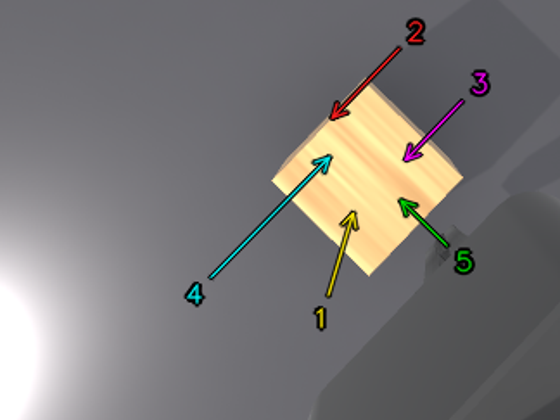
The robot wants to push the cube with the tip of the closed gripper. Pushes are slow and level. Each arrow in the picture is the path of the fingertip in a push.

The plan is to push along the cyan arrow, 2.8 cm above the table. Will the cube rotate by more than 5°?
Yes.
